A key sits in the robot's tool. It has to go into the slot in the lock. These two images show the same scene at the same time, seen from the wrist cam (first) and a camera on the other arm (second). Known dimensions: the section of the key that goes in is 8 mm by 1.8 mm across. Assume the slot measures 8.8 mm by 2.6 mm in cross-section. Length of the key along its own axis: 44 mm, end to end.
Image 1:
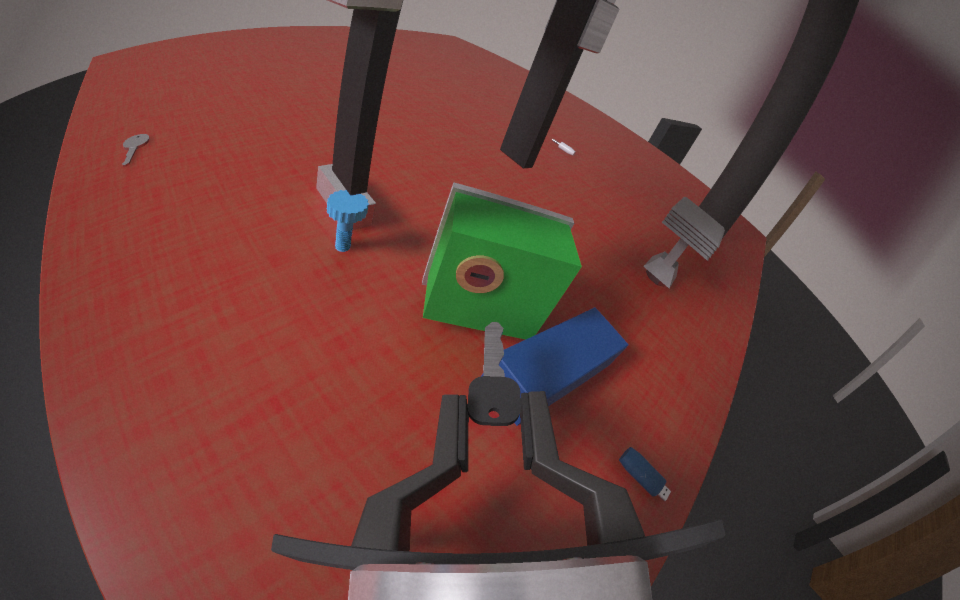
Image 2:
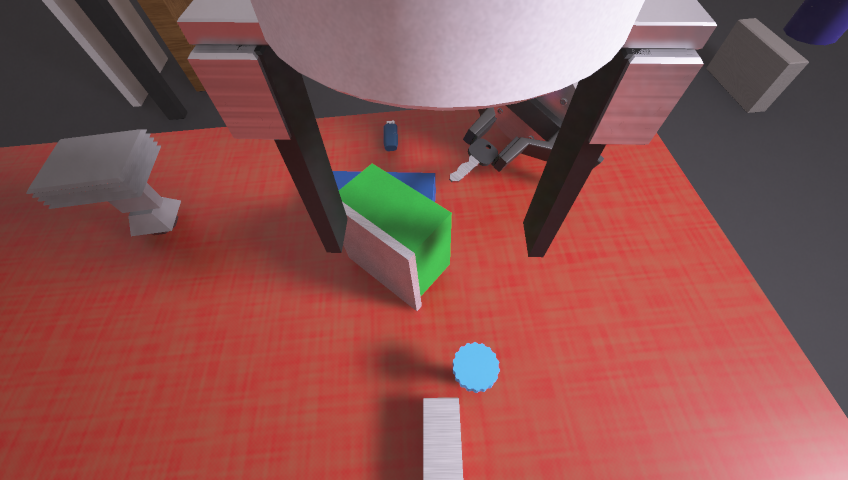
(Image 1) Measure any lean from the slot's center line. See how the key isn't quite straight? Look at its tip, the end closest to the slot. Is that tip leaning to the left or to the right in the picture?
Right
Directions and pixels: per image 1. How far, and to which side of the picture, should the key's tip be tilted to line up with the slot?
2.0° to the left
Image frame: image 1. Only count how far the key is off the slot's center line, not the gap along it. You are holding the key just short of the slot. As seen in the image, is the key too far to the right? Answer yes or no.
Yes
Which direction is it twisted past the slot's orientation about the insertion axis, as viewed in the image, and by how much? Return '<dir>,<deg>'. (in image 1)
counterclockwise,15.9
